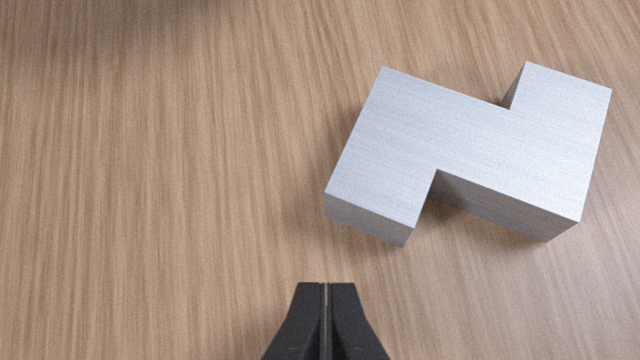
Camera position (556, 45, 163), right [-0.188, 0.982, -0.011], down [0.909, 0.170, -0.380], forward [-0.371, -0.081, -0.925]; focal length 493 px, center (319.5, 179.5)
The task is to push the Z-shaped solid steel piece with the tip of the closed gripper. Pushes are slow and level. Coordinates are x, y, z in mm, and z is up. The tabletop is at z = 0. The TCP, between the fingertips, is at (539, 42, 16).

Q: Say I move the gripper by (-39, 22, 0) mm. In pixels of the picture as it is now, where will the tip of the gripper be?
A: (418, 205)

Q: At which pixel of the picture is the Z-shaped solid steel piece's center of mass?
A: (464, 154)

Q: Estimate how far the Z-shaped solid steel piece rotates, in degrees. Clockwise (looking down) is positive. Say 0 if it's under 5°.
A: 0

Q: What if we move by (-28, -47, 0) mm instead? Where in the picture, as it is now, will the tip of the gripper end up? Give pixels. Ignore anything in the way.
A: (197, 198)

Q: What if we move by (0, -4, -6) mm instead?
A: (311, 317)

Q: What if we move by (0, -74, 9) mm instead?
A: (68, 263)

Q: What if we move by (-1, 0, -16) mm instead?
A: (326, 319)
